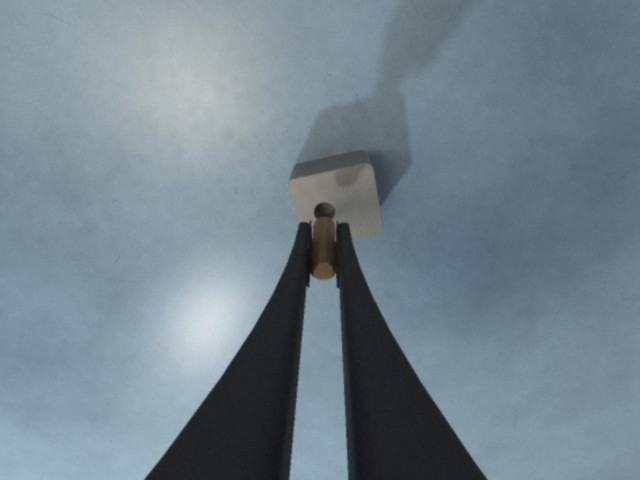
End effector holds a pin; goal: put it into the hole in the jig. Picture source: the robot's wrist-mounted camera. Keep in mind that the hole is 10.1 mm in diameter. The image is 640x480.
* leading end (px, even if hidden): (324, 225)
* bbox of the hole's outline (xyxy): [313, 202, 335, 222]
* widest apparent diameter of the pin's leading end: 16 px
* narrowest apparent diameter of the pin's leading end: 14 px
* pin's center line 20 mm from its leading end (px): (323, 246)
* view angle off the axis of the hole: 22°
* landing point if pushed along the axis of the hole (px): (324, 212)
